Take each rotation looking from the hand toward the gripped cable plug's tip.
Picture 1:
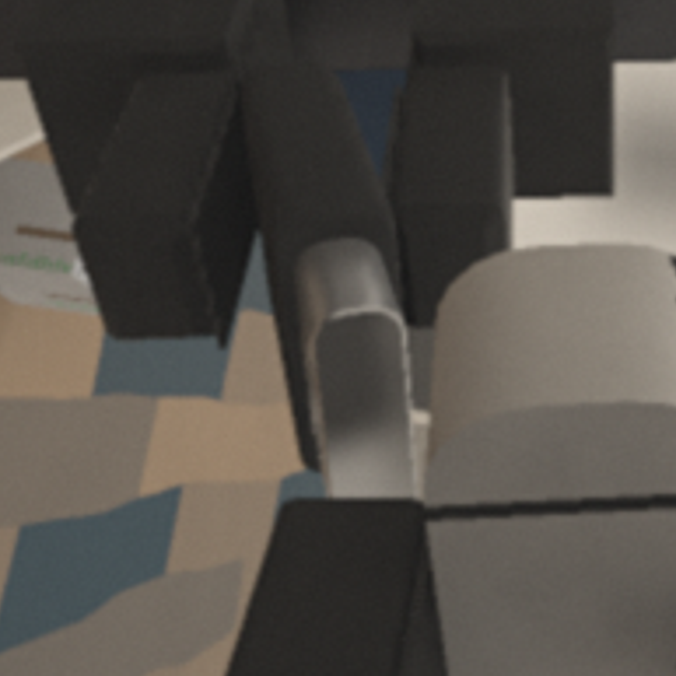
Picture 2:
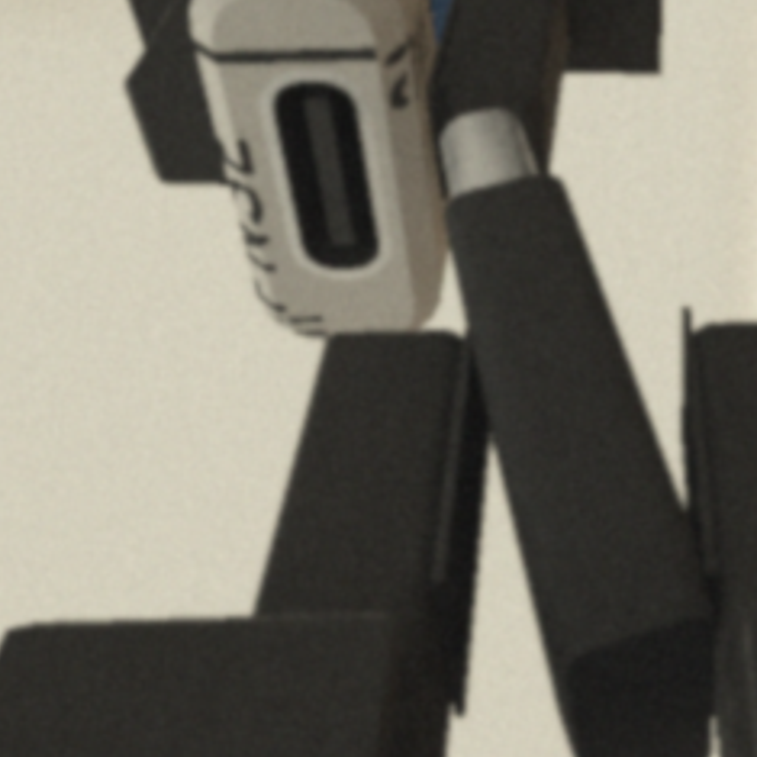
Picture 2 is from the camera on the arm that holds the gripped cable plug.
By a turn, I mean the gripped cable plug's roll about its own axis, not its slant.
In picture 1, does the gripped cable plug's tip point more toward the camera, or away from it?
Toward
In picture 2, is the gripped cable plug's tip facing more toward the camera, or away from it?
Away
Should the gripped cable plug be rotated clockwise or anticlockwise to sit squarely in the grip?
Clockwise
